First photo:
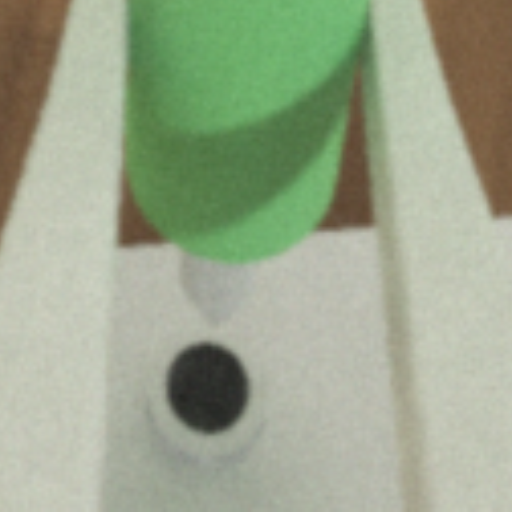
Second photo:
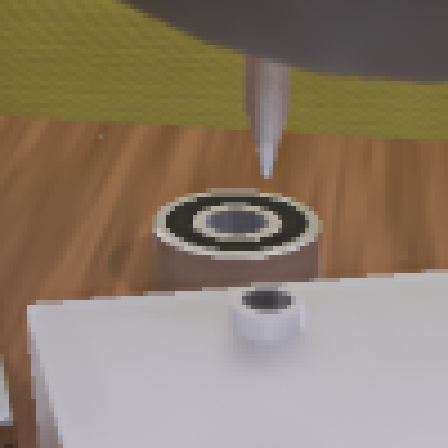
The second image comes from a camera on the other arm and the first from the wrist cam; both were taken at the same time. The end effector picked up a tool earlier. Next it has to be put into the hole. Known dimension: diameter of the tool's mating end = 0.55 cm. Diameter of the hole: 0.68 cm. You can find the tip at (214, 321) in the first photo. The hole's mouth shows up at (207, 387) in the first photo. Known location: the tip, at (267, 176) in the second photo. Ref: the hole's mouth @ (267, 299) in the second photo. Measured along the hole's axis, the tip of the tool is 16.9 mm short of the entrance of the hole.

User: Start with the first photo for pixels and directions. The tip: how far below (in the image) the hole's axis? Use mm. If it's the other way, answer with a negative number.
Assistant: 0.0
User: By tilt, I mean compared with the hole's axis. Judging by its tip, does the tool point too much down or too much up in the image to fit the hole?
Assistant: down
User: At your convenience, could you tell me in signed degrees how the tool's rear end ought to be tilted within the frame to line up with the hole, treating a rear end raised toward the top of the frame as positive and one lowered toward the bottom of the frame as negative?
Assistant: -5°
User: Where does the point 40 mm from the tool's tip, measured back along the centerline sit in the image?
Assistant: (241, 49)
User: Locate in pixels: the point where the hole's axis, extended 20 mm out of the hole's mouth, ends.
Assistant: (218, 307)
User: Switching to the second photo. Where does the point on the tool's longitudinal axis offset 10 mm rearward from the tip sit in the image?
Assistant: (266, 95)
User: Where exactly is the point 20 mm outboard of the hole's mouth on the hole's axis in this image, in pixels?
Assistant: (268, 153)
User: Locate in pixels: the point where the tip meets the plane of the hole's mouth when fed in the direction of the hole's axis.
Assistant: (266, 300)
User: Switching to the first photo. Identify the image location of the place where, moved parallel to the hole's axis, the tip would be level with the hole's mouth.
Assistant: (205, 387)
